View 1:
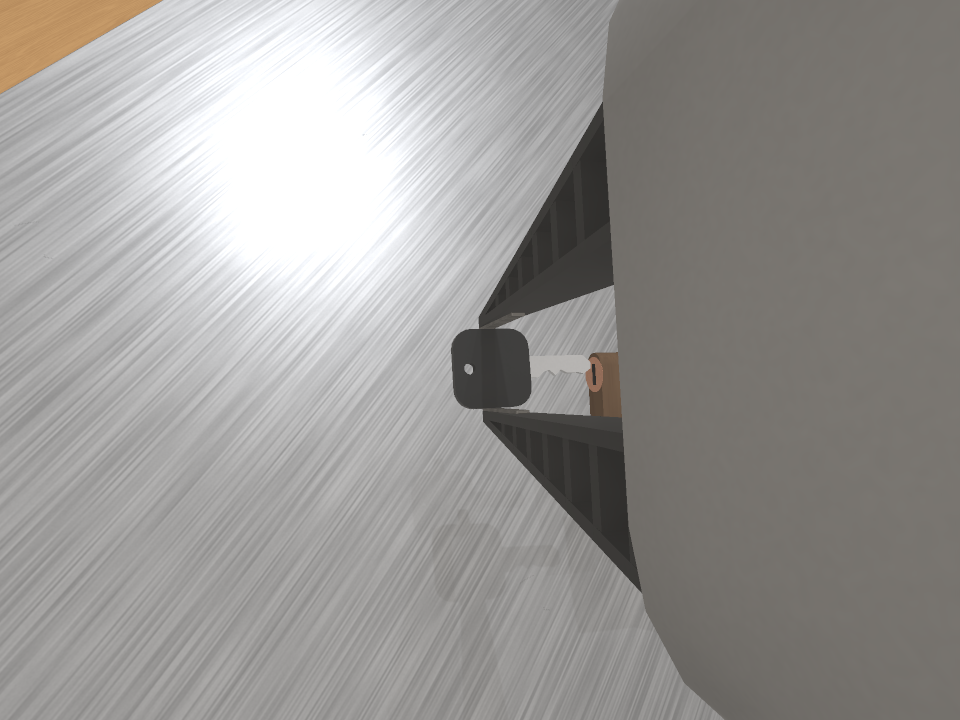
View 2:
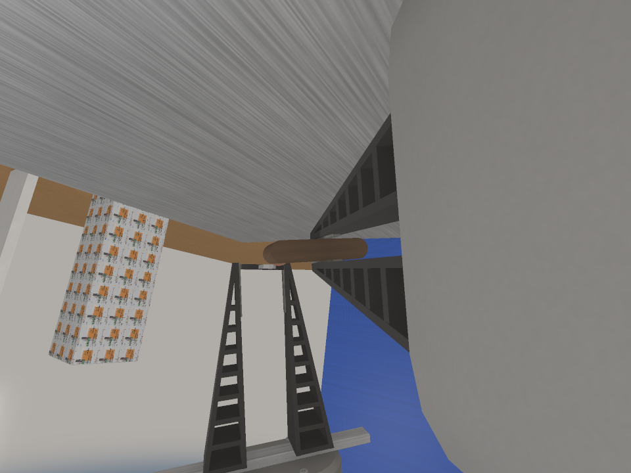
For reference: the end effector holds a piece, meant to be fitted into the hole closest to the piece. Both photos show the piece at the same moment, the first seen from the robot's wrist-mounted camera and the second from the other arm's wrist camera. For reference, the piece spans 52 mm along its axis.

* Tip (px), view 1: (589, 365)
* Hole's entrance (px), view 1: (594, 374)
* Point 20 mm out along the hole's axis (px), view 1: (546, 376)
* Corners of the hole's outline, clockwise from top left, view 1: (591, 364), (595, 363), (596, 384), (592, 385)
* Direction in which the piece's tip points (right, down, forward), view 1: [0.96, -0.03, 0.28]
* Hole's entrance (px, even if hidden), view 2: (278, 253)
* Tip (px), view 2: (271, 266)
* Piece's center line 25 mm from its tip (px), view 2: (264, 267)
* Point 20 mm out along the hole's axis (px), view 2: (272, 254)
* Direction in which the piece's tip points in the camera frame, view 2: [0.29, -0.10, -0.95]
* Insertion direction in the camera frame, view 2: [0.29, -0.10, -0.95]
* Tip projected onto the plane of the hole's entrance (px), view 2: (272, 266)
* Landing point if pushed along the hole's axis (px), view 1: (602, 364)

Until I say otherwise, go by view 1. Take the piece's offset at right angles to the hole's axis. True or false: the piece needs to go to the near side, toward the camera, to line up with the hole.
False

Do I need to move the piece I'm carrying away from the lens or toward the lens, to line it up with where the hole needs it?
I need to move it away from the lens.

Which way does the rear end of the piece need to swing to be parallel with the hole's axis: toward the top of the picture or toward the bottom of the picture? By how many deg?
0°

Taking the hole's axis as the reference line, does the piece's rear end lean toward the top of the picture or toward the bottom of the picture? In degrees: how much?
0°

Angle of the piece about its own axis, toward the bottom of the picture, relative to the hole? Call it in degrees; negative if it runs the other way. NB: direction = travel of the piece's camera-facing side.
-4

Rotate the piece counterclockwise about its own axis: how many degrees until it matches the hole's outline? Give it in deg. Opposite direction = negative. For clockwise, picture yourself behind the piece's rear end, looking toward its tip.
-4
